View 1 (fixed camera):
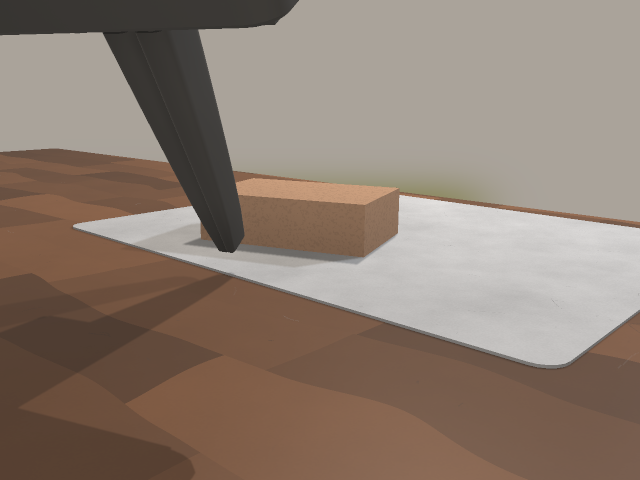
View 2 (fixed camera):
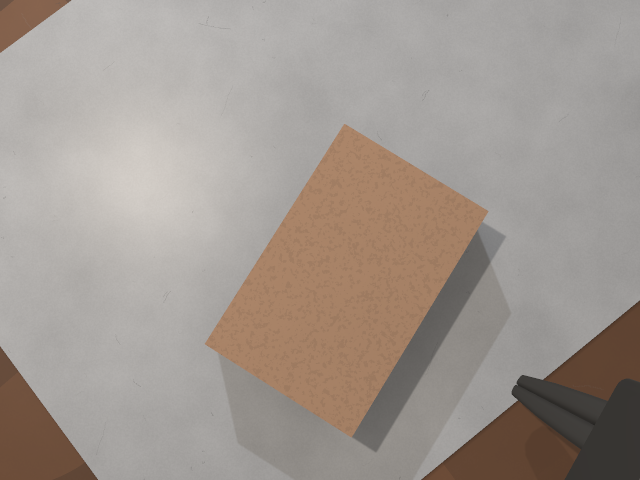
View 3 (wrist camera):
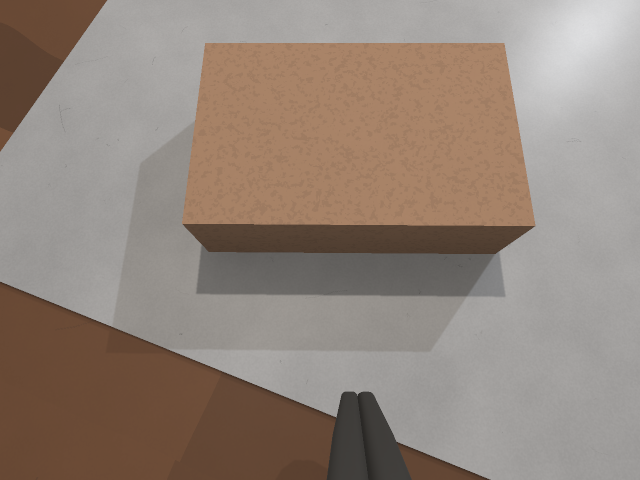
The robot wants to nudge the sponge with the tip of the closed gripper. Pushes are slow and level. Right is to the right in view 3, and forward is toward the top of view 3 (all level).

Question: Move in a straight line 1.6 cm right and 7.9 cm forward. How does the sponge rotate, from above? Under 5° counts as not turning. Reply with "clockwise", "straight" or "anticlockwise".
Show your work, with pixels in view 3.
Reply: The push goes from (356, 409) to (394, 175).
In view 3, it goes mostly up.
The center of mass is at (352, 150).
The push's line passes right of the center of mass.
Pushing up, right of the center of mass, turns it counterclockwise.
Answer: anticlockwise
